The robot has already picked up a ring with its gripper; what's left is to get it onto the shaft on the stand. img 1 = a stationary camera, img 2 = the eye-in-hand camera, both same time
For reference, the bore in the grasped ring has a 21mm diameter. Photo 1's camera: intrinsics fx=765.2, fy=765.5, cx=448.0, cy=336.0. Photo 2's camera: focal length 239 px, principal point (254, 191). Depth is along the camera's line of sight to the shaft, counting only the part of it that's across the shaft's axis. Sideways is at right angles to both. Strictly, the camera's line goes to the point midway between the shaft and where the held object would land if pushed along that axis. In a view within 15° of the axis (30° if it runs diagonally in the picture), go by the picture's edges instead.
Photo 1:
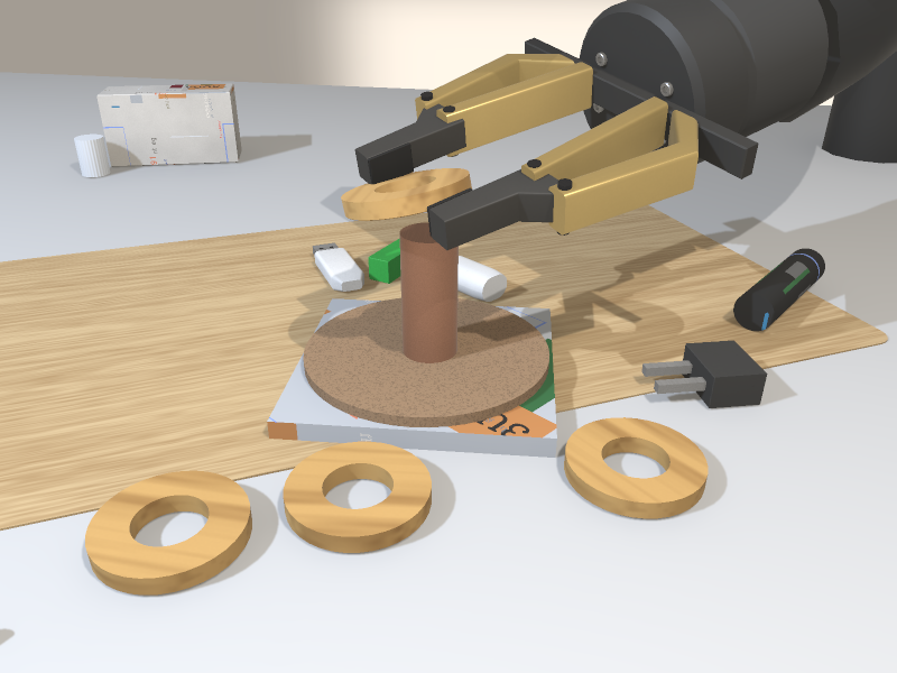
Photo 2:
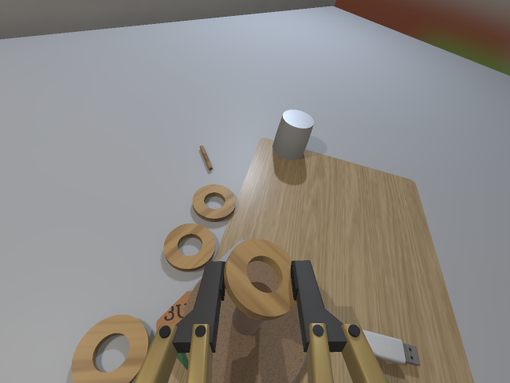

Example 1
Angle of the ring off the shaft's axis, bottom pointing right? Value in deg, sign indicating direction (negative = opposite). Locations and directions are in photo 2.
-7
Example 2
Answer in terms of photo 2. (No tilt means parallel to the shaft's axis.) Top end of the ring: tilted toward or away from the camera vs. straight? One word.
away
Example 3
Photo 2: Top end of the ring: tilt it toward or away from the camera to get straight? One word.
toward
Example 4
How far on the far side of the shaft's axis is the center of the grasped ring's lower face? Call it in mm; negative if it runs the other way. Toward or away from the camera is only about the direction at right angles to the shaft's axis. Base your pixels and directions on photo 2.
7.1
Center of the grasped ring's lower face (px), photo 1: (408, 202)
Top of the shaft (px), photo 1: (429, 232)
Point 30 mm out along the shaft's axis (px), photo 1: (428, 146)
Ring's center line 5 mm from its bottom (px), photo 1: (405, 187)
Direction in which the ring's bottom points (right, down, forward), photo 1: [0.18, 0.91, 0.36]
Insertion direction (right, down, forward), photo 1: [-0.01, 0.88, 0.47]
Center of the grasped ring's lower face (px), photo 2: (260, 278)
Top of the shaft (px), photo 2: (257, 299)
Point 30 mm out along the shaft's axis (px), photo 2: (267, 281)
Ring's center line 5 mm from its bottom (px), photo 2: (264, 274)
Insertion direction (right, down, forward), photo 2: [-0.16, 0.64, 0.75]
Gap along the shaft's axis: 12.3 mm
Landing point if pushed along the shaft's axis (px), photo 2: (257, 285)
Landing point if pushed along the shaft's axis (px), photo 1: (409, 236)
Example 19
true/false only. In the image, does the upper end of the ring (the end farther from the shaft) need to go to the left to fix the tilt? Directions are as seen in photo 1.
false
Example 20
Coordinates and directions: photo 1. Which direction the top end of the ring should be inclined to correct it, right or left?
It should be inclined to the right.
